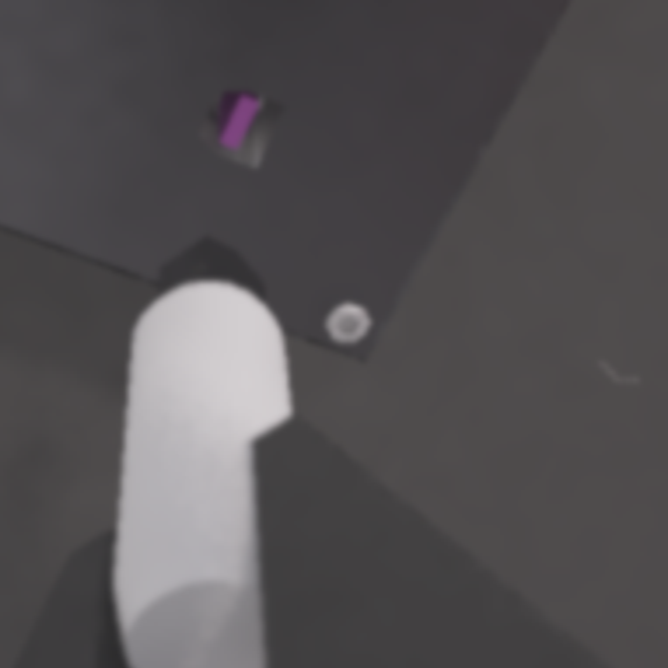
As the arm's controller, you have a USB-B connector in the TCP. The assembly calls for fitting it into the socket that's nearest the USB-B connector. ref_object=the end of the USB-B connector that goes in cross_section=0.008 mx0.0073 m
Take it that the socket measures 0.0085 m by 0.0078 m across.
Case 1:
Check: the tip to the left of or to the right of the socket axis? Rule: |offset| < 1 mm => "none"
left
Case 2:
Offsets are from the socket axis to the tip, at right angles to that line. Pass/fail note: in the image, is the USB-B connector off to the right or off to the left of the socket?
Off to the left
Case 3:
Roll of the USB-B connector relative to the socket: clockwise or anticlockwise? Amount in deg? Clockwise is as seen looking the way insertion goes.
29° clockwise
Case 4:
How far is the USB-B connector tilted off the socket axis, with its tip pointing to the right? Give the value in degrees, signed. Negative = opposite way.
1
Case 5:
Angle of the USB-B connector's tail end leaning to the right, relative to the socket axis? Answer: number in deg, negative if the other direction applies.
-1
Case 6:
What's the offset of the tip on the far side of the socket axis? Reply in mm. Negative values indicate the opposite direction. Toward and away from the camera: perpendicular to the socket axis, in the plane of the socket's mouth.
0.7
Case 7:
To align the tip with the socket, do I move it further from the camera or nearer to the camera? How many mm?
0.7 mm nearer
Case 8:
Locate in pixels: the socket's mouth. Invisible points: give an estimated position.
(239, 125)
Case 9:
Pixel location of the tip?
(206, 277)
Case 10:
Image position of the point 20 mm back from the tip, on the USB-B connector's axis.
(208, 396)
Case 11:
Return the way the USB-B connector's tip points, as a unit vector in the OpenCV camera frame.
[0.02, -0.42, 0.91]
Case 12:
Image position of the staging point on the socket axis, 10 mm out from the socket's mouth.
(243, 161)
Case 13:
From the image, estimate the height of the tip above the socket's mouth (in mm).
34.0
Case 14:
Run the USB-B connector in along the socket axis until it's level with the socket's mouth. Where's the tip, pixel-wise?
(201, 133)
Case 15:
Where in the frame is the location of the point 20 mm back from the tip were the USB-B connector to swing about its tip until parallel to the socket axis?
(211, 399)
